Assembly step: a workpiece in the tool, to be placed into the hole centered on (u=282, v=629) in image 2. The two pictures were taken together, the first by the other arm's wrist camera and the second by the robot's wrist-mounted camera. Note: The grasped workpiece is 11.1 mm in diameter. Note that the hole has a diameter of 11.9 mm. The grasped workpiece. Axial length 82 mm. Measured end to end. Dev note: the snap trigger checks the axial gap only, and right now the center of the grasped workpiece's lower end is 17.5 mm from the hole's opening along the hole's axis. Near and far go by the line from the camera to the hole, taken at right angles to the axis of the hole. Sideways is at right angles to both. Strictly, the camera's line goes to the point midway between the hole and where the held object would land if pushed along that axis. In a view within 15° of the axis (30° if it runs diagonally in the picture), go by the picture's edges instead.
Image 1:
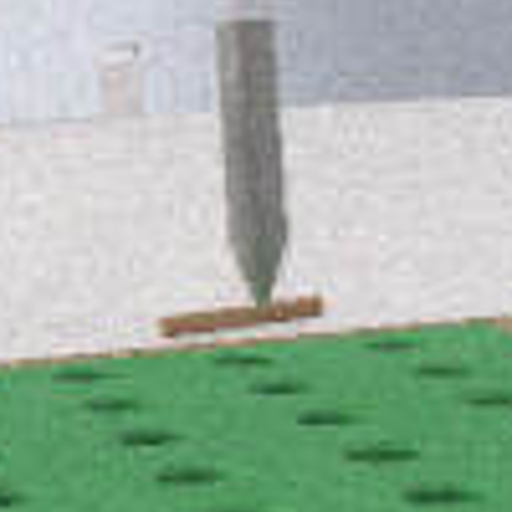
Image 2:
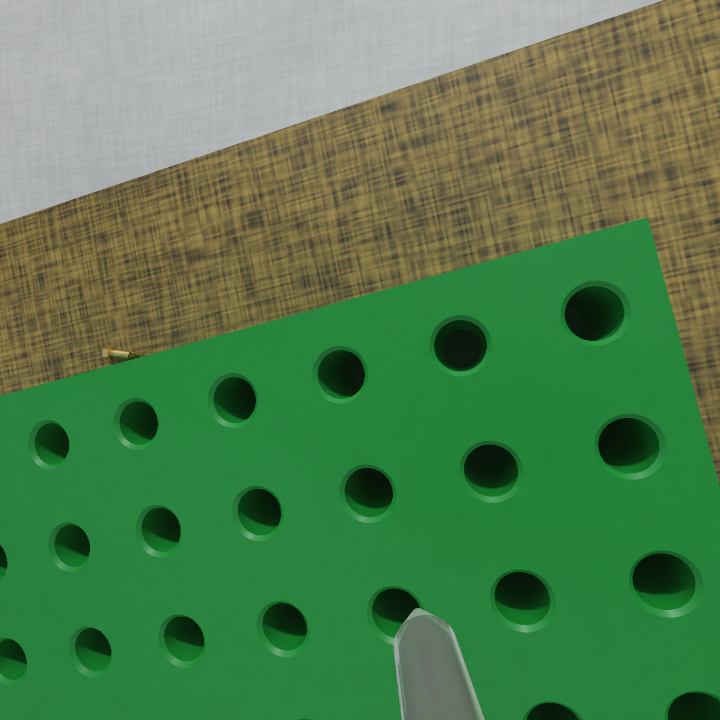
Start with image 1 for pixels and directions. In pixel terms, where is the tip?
[262, 305]
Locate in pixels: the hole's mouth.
[386, 451]
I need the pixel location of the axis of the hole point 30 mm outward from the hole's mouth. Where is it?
[377, 251]
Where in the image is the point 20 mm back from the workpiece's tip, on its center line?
[254, 183]
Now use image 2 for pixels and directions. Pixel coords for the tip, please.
[418, 615]
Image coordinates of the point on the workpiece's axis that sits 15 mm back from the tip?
[429, 665]
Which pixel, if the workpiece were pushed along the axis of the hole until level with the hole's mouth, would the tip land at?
[425, 574]
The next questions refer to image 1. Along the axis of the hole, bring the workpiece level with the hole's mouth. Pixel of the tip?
[268, 411]
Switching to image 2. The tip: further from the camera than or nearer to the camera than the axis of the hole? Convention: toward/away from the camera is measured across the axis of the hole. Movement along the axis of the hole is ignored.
Nearer
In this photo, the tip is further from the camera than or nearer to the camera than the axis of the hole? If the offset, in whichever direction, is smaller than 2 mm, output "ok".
Nearer
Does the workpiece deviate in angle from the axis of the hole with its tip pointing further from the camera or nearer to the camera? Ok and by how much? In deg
6° further
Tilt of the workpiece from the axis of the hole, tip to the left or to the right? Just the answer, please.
Left
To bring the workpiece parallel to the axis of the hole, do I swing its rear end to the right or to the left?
Left
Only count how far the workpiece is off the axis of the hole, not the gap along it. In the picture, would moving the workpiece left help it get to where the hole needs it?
Yes
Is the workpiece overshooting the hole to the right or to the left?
right
